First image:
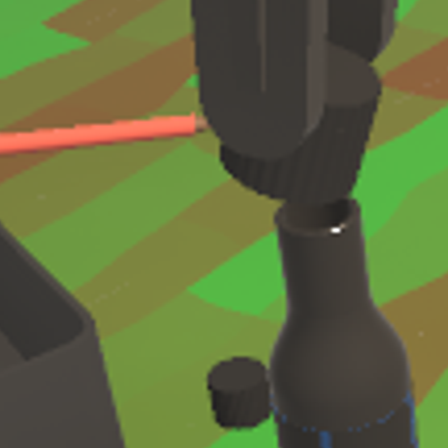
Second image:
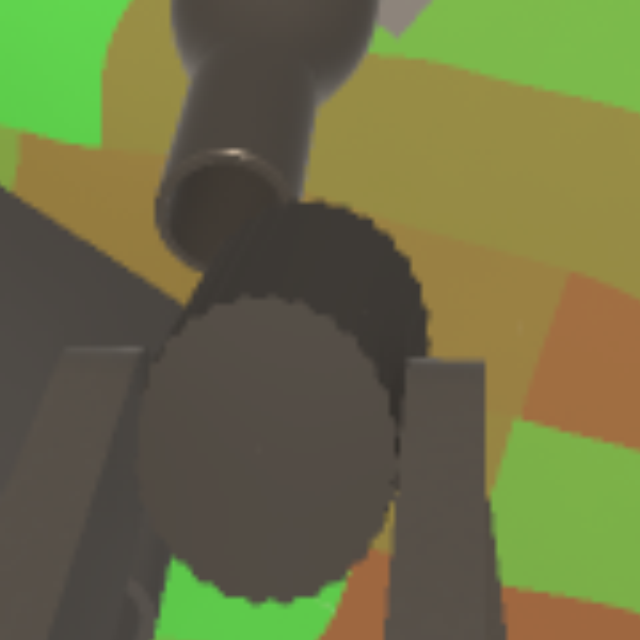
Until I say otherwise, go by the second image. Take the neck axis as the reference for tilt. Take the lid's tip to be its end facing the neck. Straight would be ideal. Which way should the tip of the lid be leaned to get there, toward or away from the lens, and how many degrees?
Toward the lens, 18°
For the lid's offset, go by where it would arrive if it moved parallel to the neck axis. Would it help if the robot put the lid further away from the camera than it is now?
Yes
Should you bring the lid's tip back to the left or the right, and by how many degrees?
The left, 9°
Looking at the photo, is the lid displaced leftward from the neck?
No
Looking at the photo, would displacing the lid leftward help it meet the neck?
Yes
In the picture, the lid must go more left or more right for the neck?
More left
